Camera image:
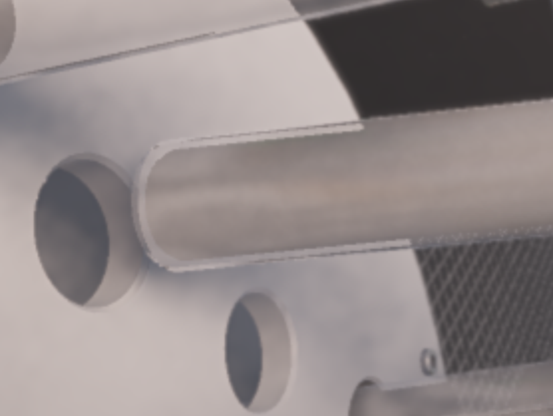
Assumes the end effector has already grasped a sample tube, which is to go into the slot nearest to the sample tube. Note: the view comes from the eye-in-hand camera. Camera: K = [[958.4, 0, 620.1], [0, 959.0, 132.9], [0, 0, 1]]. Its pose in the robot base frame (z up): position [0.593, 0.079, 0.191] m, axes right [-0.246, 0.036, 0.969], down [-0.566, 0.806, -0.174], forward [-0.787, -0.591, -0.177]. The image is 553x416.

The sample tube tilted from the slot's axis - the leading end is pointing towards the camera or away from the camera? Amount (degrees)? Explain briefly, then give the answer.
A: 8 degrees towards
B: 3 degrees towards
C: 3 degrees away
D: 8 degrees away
If it were straight, the sample tube would be seen about 54° from end-on
It's seen about 62° from end-on
Its rear end leans 62 - 54 = 8° away from the camera, so its leading end points towards the camera
So: A
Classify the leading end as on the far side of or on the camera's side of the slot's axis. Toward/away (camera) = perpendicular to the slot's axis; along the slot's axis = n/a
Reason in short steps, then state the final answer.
Leading end at [165, 206], slot at [97, 231]
Gap along the axis ≈ 7.0 mm
Pushed straight in, it lands at [105, 217]
Its miss has a component of 10.4 px away from the camera
Scale that way ≈ 7.02 px/mm
Offset = 10.4 / 7.02 = 1.5 mm
So: far side
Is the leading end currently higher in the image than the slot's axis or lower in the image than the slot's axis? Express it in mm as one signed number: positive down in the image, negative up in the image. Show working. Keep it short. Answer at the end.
Leading end at [165, 206], slot at [97, 231]
Gap along the axis ≈ 7.0 mm
Pushed straight in, it lands at [105, 217]
Its miss has a component of 13.0 px up in the image
Scale that way ≈ 9.78 px/mm
Offset = 13.0 / 9.78 = 1.3 mm
So: -1.3
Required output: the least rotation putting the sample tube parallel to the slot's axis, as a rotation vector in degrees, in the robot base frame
[-1, 8, 0]
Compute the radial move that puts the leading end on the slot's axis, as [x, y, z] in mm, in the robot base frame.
[0.4, 1.9, 0.0]
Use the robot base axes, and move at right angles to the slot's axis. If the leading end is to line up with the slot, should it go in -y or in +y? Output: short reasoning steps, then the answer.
Move down in the image ≈ 1.3 mm, along [-0.60, 0.80, 0.00]
Move away from the camera ≈ -1.5 mm, along [-0.80, -0.60, 0.00]
y: 1.3 × 0.8 + -1.5 × -0.6 = 1.9 mm
So: +y
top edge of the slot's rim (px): [84, 158]
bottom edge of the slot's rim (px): [110, 305]
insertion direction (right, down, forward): [-0.97, 0.17, 0.18]
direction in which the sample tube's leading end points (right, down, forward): [-0.99, 0.10, 0.05]
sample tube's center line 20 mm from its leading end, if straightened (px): [345, 173]
